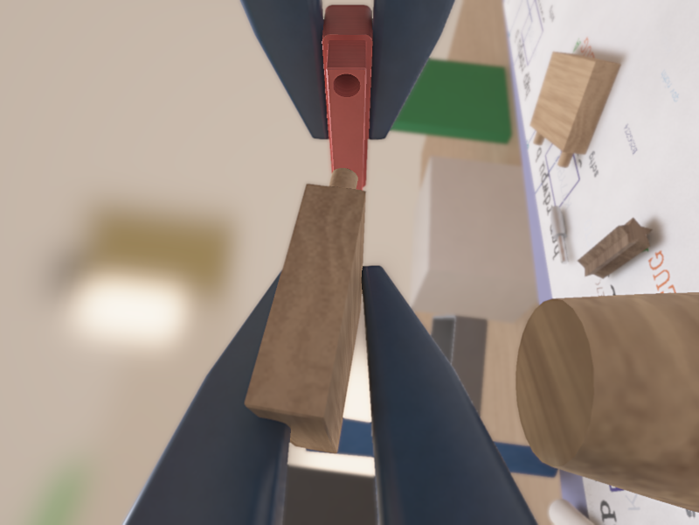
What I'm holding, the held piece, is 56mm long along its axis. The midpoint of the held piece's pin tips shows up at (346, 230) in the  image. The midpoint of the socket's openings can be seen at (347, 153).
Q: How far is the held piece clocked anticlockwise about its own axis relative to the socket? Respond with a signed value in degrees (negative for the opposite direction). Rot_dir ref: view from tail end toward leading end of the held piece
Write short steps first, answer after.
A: Across its leading end, its midline runs from (336, 229) to (357, 232)
Matched to the socket, that would run from (336, 229) to (357, 232)
So it's rolled about 0°
Final answer: 0
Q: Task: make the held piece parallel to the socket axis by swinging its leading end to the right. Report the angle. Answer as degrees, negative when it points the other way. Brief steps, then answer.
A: Leading end at (346, 230)
50 mm back along its center line: (310, 408)
If it were straight, that would be at (341, 411)
The difference has a component of 31.8 px to the left
At about 4.29 px/mm, that's 31.8 / 4.29 = 7.4 mm
Its tail end leans asin(7.4 / 50) = 9° that way, so its leading end points to the right
Final answer: -9
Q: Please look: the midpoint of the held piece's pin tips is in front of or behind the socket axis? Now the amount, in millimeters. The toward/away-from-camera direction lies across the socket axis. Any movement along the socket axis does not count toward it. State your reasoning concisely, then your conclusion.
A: Leading end at (346, 230), socket at (347, 153)
Gap along the axis ≈ 23.5 mm
Pushed straight in, it lands at (348, 168)
Its miss has a component of 15.0 px away from the viewer
Scale that way ≈ 2.23 px/mm
Offset = 15.0 / 2.23 = 6.7 mm
Final answer: 6.7 mm behind
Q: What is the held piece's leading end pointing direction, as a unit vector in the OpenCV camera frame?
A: [0.17, -0.86, 0.48]
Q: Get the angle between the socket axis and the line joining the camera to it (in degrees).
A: 47
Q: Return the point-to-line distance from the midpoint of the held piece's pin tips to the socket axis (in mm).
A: 6.7
